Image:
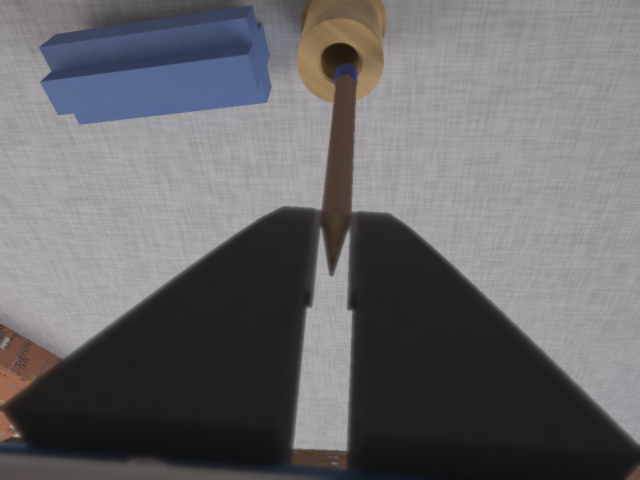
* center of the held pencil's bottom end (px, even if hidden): (346, 72)
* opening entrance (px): (340, 63)
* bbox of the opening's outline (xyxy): [320, 43, 360, 82]
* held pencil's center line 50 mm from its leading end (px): (340, 154)
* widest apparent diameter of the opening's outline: 40 px
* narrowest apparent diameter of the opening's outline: 39 px
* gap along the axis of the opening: 0.34 cm
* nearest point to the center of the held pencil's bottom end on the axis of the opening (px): (339, 67)
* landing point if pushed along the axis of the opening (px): (346, 68)
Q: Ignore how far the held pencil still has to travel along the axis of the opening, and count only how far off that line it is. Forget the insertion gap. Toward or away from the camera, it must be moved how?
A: Toward the camera
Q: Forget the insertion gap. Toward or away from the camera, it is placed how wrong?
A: Too far away from the camera
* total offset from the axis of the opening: 0.28 cm
